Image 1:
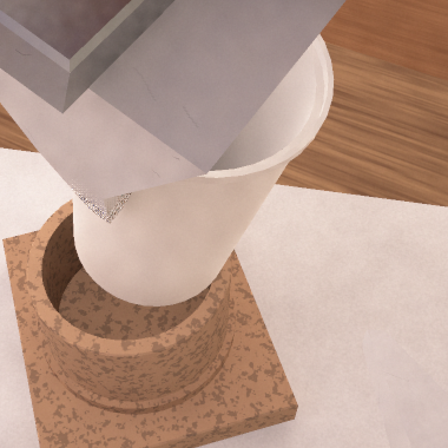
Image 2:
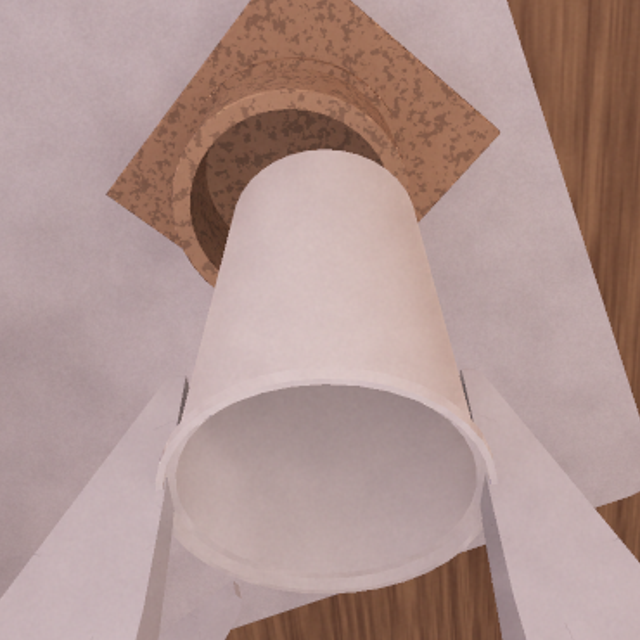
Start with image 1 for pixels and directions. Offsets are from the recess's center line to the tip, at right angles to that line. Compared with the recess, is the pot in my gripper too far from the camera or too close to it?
It's too far from the camera.
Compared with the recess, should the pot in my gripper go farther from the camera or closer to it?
It should go closer to the camera.
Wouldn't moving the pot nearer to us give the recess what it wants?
Yes
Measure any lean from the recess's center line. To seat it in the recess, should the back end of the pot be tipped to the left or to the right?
left
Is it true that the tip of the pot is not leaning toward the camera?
Yes
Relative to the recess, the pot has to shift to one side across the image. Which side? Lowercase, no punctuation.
left
